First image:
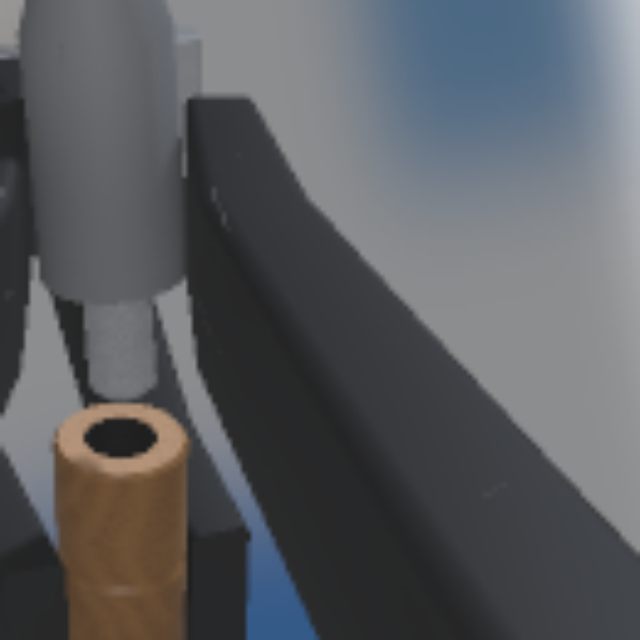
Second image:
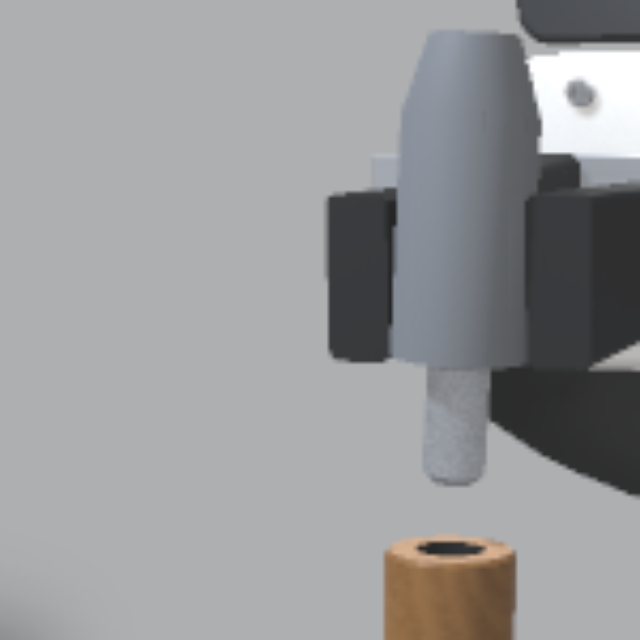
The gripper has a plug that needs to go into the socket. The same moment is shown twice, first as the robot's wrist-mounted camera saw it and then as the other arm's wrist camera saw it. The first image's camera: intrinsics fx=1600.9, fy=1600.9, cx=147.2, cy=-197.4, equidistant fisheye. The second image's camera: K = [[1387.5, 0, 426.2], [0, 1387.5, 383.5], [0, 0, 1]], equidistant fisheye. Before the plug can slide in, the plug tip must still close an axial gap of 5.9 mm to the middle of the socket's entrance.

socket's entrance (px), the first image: (120, 437)
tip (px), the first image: (123, 389)
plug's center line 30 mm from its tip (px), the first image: (97, 46)
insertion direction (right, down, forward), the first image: [0.00, 0.98, 0.22]
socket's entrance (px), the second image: (450, 549)
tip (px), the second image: (453, 480)
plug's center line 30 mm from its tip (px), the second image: (470, 135)
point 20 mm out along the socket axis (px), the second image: (453, 320)
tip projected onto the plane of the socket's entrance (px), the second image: (452, 546)
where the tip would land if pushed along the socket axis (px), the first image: (124, 446)
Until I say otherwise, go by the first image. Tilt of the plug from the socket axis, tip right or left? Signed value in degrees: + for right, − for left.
4
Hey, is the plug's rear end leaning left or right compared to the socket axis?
left
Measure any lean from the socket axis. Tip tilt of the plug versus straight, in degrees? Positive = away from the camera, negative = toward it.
-4°
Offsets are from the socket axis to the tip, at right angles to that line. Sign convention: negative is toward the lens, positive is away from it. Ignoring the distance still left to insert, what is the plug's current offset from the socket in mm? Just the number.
-1.3
